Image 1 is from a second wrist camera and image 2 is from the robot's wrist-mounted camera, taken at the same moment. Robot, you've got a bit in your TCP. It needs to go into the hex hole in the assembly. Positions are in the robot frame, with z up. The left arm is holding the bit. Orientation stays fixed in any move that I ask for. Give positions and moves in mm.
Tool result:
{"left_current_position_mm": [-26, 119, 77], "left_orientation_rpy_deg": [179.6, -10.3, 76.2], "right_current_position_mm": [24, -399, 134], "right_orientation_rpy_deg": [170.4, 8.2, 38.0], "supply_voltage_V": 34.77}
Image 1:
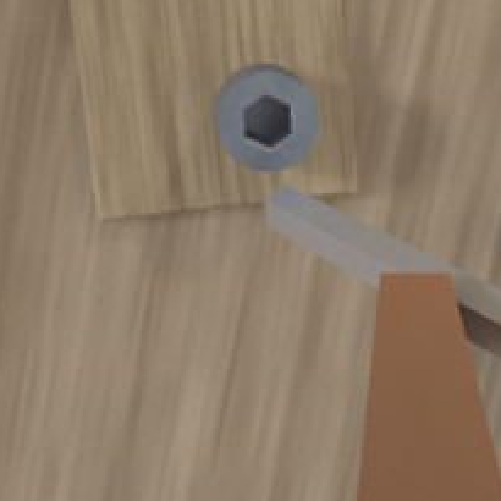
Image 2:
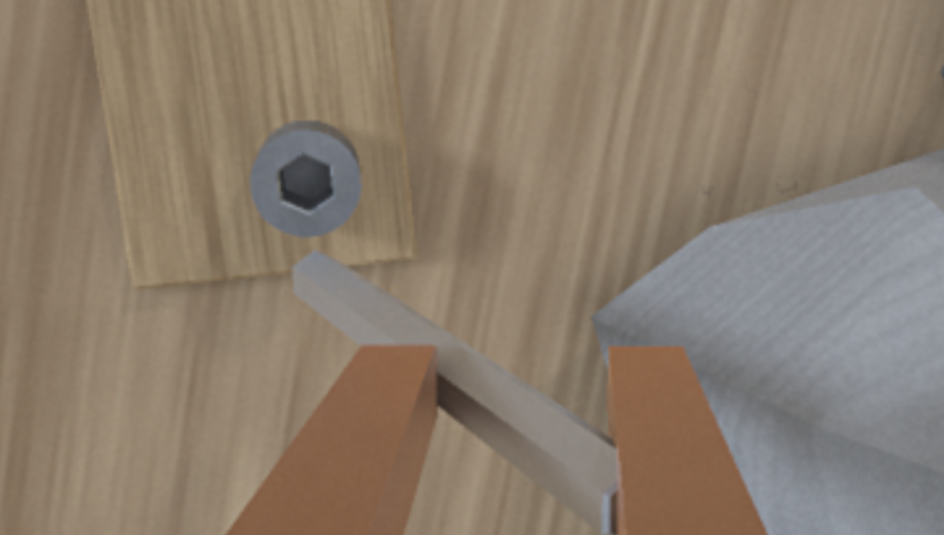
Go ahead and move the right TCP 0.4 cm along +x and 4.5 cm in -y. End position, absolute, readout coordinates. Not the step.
[28, -444, 134]
